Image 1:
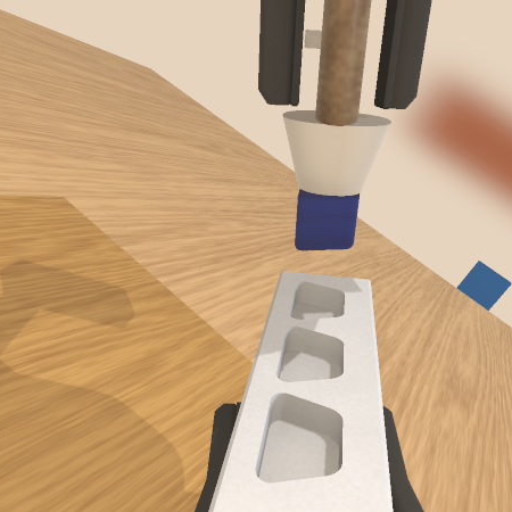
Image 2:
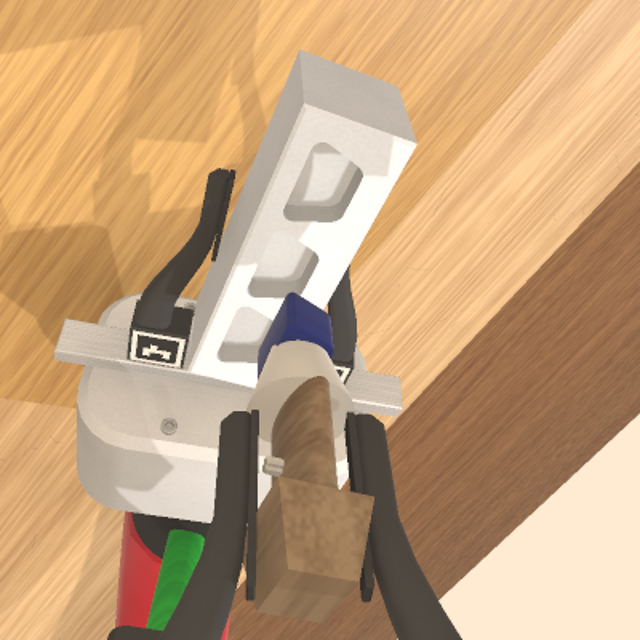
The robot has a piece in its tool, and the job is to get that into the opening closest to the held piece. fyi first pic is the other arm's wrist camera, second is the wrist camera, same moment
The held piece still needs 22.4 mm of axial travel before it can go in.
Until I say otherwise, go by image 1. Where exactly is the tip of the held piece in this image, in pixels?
(325, 235)
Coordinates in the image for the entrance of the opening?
(312, 354)
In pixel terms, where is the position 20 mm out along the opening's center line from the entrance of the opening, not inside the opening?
(321, 257)
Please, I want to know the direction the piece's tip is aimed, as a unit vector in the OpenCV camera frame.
[-0.05, 0.90, 0.43]
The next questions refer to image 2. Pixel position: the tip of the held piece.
(296, 328)
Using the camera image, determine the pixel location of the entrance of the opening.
(284, 270)
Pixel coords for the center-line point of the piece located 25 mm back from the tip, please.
(300, 437)
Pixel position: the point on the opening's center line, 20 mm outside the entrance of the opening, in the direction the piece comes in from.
(286, 335)
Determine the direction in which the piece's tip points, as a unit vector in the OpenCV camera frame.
[-0.01, -0.62, 0.79]
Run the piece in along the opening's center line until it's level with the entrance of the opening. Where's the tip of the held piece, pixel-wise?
(293, 255)
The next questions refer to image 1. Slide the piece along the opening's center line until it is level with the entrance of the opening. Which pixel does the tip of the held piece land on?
(315, 341)
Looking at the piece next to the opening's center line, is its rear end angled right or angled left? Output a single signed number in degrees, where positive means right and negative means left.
0
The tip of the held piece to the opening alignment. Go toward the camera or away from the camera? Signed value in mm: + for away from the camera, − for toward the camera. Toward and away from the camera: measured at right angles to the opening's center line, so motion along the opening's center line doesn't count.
-4.5
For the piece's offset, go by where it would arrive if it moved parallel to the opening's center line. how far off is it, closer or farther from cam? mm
farther, 4.5 mm
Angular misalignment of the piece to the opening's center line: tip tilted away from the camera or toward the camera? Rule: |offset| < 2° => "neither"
neither
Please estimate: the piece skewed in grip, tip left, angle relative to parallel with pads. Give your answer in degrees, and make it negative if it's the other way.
0
